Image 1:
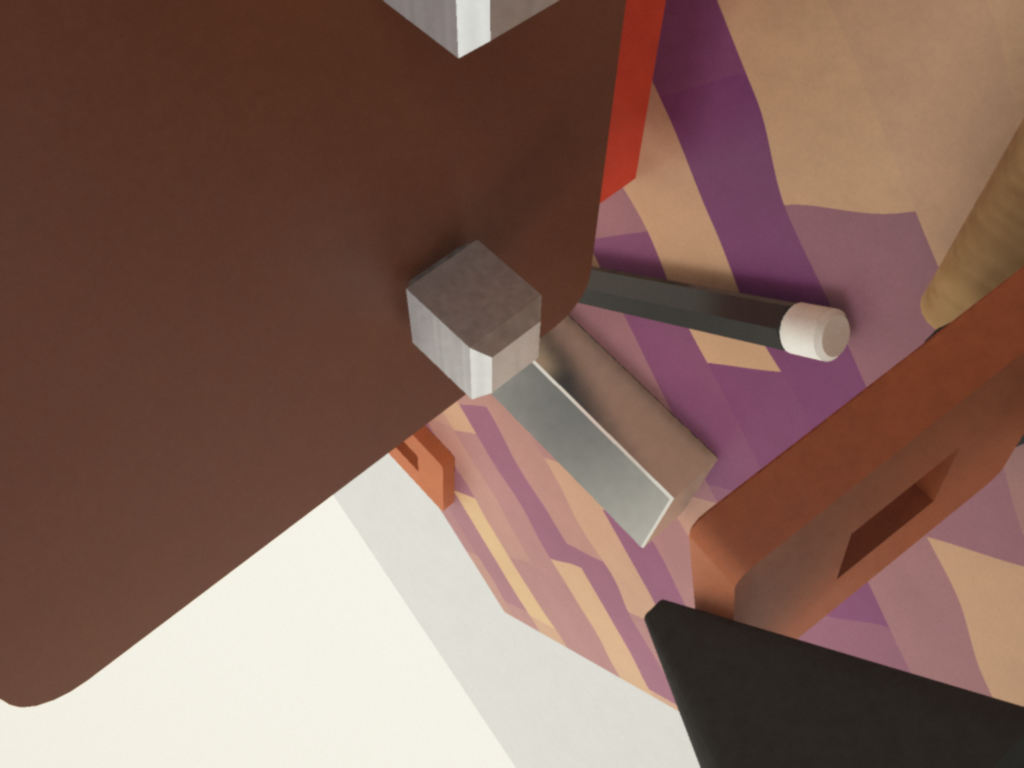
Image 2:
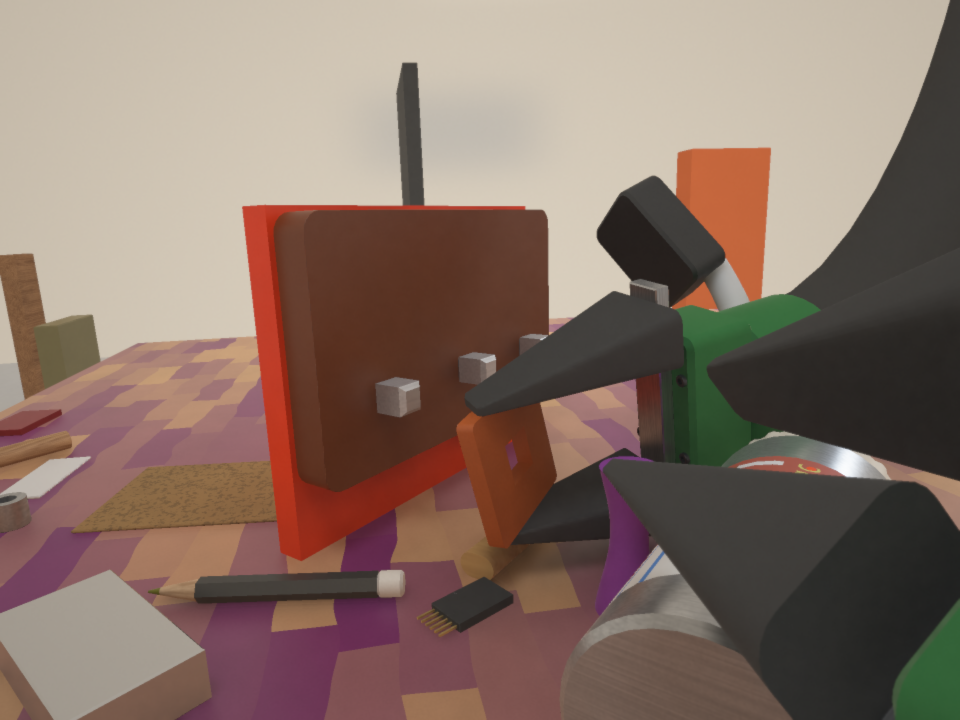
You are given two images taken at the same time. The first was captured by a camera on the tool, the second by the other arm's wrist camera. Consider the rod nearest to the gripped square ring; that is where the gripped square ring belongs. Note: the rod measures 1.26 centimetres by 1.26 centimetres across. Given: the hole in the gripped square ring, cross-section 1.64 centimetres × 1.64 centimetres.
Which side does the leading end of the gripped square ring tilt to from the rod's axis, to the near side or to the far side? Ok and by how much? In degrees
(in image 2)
1° to the near side

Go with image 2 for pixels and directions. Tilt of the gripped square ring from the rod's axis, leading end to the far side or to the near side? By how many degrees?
1° to the near side

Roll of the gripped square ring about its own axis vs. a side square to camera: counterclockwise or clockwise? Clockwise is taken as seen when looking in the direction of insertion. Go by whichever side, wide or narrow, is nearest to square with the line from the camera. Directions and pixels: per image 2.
Counterclockwise

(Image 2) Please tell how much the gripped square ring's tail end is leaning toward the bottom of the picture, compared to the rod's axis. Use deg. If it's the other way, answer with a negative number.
-9

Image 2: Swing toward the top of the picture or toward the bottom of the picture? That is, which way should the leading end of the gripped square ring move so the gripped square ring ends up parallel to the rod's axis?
Up

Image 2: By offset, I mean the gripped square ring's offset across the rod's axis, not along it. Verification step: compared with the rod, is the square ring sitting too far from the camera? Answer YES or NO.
YES

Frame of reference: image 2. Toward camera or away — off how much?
9.7 mm away from the camera.

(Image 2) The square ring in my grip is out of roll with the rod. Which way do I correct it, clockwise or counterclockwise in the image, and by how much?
Clockwise, by 11°.
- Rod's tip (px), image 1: (516, 357)
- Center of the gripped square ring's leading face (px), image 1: (852, 475)
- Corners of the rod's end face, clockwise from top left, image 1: (492, 357), (540, 321), (538, 357), (492, 392)
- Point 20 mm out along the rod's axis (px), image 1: (623, 455)
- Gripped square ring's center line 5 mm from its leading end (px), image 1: (883, 504)
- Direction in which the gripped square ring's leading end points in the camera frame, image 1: [-0.57, -0.66, 0.49]
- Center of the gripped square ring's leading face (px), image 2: (503, 454)
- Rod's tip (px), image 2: (413, 399)
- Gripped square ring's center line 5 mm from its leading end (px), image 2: (515, 455)
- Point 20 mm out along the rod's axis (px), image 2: (451, 406)
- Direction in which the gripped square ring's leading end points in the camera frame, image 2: [-0.85, 0.05, 0.53]
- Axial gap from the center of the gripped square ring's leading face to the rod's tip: 41.6 mm
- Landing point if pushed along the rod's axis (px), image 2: (420, 436)
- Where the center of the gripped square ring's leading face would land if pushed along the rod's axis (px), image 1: (608, 274)
